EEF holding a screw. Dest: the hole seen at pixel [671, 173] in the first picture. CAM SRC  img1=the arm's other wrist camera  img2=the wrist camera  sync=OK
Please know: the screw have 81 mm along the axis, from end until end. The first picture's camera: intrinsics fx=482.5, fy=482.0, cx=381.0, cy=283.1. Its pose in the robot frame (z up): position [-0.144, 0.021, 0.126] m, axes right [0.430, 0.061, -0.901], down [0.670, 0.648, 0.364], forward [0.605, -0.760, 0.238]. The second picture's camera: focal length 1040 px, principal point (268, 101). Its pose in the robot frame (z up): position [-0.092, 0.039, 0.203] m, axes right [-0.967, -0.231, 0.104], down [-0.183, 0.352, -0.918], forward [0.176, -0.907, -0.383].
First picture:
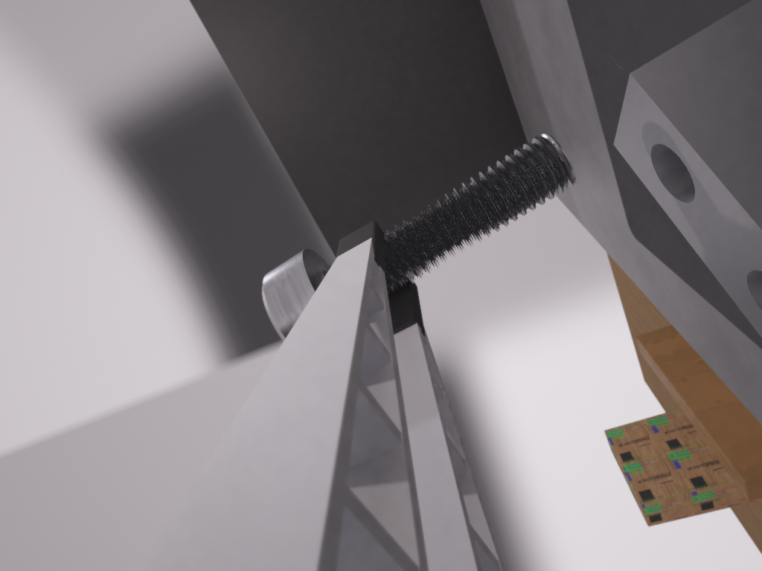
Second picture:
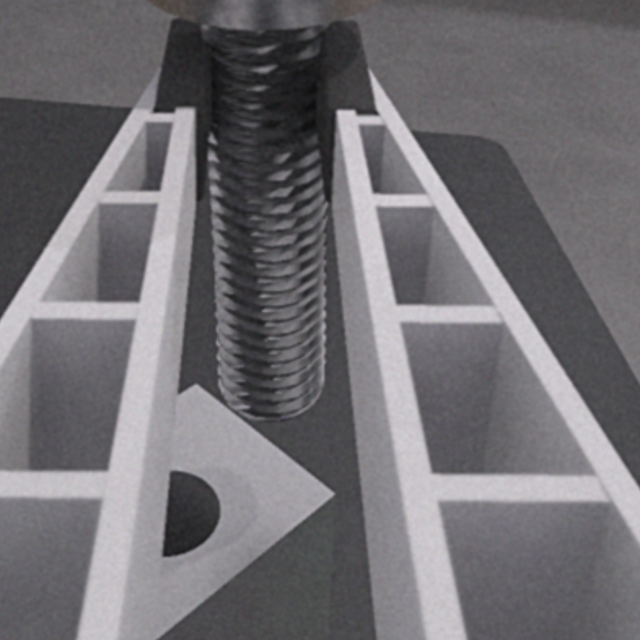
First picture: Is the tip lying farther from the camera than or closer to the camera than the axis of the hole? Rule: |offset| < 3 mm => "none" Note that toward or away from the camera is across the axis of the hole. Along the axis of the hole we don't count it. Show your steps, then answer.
The first picture: tip at (558, 158), hole at (671, 173)
The second picture: tip at (271, 384), hole at (167, 511)
Let g be the gap along the axis, d the offset away from the first picture's camera, and s the offset downward in the first picture
s ≈ -16.9 mm
In the first picture it looks 18.6 mm out along the axis: 0.93 g + 0.36 d + 0.02 s = 18.6
In the second picture it looks 16.2 mm out along the axis: 0.65 g + 0.73 d - 0.22 s = 16.2
Solving: g = 21.0 mm, d = -1.6 mm
Answer: none
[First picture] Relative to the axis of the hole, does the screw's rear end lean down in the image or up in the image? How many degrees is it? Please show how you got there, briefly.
Tip at (558, 158)
50 mm back along its center line: (389, 263)
If it were straight, that would be at (387, 258)
The difference has a component of 5.7 px down in the image
At about 3.73 px/mm, that's 5.7 / 3.73 = 1.5 mm
Its rear end leans asin(1.5 / 50) = 2° that way, so its tip points up in the image
Answer: Down, 2°
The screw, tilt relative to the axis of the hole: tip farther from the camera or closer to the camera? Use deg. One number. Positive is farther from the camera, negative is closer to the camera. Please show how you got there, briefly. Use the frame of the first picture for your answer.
If it were straight, the screw would be seen about 77° from end-on
It's seen about 75° from end-on
Its rear end leans 77 - 75 = 2° closer to the camera, so its tip points farther from the camera
Answer: 2
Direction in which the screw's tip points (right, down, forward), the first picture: [0.84, -0.51, -0.16]
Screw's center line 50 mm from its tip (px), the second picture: (267, 98)
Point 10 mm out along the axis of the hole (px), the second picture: (165, 465)
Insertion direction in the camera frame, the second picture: [0.00, 0.88, 0.47]
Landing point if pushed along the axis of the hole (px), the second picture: (270, 483)
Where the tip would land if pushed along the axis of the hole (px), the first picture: (639, 112)
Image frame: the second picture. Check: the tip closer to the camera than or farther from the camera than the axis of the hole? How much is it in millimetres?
Farther, 4.6 mm
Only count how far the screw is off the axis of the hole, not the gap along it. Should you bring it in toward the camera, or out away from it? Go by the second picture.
In toward the camera
